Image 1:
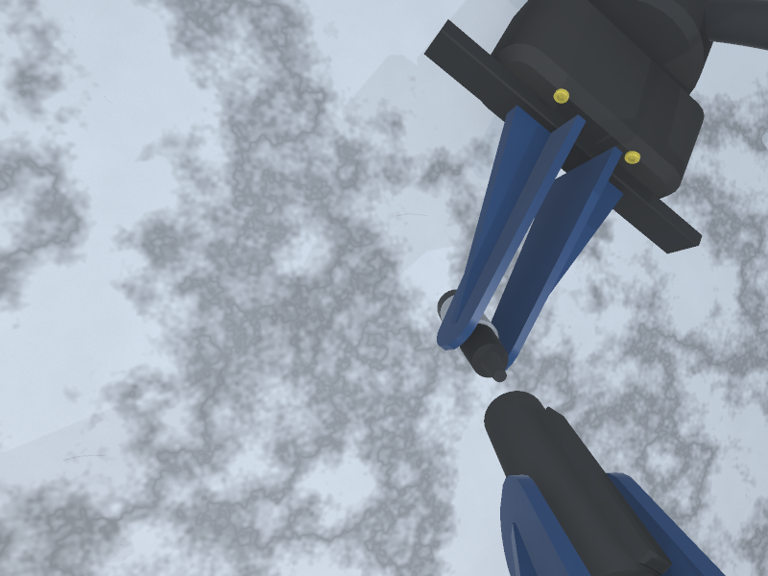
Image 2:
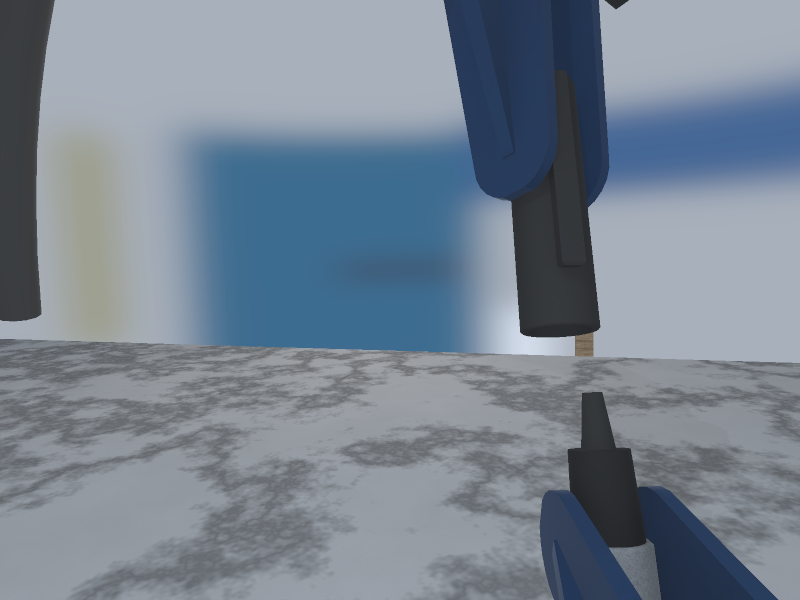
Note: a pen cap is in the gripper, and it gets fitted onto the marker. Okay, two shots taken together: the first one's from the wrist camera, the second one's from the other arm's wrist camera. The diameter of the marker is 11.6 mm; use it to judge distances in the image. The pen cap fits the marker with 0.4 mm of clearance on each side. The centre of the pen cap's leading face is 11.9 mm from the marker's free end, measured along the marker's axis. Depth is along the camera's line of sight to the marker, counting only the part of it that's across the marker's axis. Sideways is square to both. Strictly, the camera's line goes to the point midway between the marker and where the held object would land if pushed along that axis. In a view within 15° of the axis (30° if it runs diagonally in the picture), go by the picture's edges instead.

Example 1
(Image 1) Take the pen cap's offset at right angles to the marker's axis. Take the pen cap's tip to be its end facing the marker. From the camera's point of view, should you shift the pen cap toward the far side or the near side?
The near side

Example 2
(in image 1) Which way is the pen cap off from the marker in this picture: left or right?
left

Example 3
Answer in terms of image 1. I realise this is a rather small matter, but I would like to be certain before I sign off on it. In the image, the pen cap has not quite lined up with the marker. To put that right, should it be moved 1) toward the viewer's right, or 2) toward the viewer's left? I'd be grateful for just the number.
1

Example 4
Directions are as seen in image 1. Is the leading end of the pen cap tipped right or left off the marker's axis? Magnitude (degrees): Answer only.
1.2° right

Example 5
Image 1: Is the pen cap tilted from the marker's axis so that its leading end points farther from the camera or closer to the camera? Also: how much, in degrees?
0.8° farther
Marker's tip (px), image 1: (500, 376)
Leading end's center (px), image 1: (513, 417)
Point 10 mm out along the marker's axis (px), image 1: (512, 394)
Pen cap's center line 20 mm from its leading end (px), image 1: (542, 469)
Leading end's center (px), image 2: (559, 331)
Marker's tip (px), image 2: (592, 392)
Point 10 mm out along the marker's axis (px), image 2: (585, 337)
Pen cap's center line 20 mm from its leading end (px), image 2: (551, 233)
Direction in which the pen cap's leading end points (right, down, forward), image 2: [0.01, 0.97, -0.24]
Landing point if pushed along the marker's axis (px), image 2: (566, 394)
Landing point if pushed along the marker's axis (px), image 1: (499, 394)
